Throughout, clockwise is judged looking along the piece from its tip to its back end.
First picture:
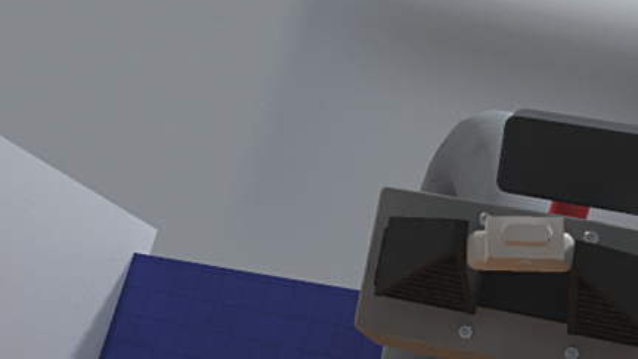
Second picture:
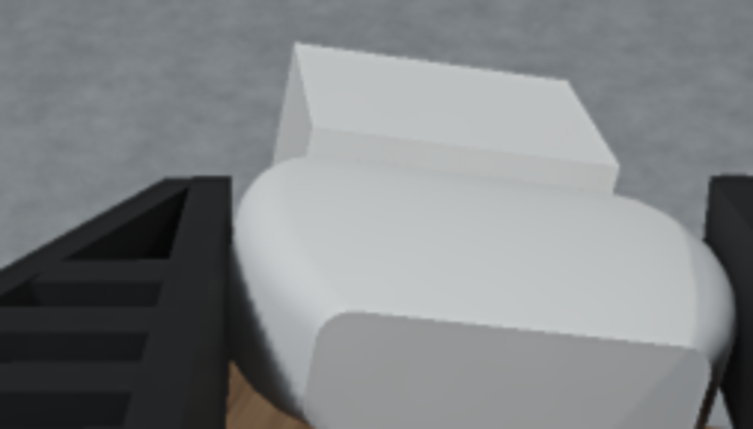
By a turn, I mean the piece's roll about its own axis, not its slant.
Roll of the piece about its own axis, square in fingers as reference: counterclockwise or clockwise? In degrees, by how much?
10 deg counterclockwise
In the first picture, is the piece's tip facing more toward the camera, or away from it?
toward
